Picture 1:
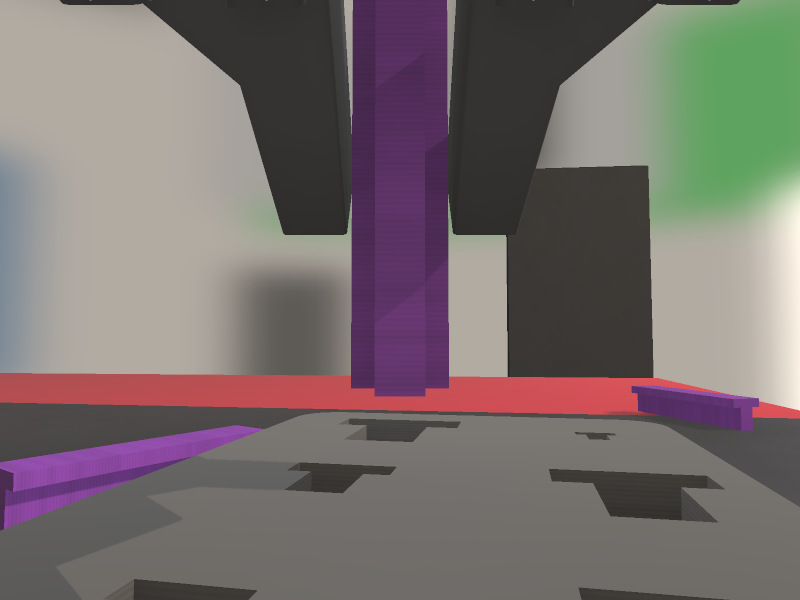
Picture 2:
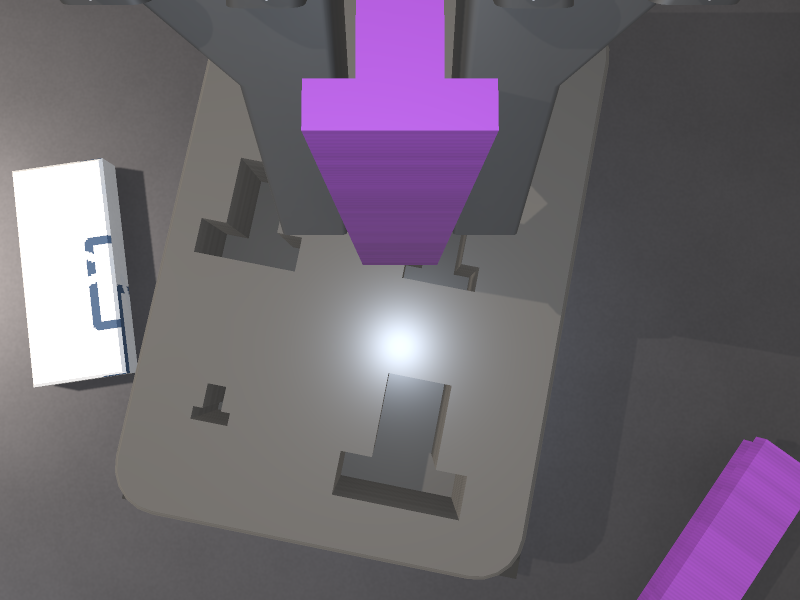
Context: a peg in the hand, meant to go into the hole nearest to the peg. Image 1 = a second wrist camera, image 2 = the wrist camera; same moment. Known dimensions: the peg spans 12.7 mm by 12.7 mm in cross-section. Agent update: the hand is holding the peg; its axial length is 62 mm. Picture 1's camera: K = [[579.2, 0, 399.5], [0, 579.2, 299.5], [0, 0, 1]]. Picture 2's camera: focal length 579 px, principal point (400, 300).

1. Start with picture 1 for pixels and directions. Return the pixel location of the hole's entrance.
(331, 476)

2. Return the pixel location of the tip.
(399, 390)

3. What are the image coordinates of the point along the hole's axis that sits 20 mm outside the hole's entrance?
(332, 319)

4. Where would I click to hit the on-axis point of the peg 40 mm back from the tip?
(399, 78)

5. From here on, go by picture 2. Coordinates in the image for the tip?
(399, 228)

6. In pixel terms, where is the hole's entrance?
(445, 248)

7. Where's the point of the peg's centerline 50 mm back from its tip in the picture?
(399, 109)

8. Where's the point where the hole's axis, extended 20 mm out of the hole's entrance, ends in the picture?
(455, 227)

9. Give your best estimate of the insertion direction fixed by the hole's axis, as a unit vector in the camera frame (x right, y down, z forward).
[0.00, 0.08, 1.00]

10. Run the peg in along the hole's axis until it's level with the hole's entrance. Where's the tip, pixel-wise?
(399, 239)

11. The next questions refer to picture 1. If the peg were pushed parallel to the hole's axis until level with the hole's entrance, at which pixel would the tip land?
(399, 480)

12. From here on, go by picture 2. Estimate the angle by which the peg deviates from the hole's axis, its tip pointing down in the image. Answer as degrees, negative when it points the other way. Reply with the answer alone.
0

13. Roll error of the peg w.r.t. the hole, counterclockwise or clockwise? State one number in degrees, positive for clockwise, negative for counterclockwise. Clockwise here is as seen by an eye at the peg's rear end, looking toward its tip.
-11

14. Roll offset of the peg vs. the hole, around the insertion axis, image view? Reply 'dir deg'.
ccw 11

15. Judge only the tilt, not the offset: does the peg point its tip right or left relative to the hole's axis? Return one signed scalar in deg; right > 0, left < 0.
0

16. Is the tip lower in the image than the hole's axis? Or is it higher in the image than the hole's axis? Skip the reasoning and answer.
higher

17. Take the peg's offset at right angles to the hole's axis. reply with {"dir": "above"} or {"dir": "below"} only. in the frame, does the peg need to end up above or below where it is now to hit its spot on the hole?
{"dir": "below"}

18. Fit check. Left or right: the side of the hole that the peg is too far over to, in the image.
Left

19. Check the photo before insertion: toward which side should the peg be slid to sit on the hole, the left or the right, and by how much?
The right, 8.6 mm

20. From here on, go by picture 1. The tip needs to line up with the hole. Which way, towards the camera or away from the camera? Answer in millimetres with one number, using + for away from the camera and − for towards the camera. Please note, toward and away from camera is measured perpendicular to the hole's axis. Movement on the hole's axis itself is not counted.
2.3

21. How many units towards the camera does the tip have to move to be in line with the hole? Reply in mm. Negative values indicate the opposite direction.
-2.3
